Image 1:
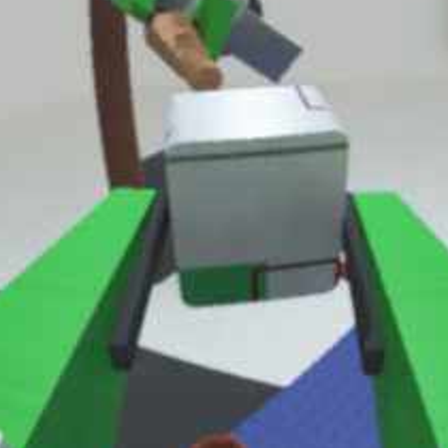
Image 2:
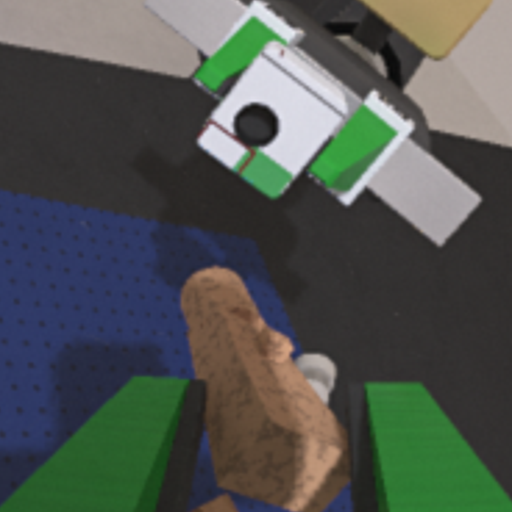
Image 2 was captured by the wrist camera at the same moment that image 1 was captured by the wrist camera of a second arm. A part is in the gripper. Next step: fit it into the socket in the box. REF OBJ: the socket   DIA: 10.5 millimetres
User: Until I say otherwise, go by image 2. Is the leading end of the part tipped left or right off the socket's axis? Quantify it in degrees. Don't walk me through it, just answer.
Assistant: 20 deg left
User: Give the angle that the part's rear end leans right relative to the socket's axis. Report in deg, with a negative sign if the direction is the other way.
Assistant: 20
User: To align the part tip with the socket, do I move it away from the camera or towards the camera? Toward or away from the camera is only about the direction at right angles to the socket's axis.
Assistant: Towards
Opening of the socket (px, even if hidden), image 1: (261, 180)
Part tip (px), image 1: (207, 81)
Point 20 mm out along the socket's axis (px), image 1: (245, 127)
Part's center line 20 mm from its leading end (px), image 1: (183, 51)
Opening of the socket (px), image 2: (256, 125)
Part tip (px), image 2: (212, 295)
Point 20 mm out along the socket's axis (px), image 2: (249, 148)
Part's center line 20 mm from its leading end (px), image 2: (247, 372)
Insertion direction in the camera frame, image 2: [0.01, -0.28, 0.96]
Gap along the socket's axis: 67.7 mm
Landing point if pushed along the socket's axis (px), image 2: (248, 166)
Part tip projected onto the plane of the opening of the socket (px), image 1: (236, 226)
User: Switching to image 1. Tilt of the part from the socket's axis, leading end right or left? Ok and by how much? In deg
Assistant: 16 deg right
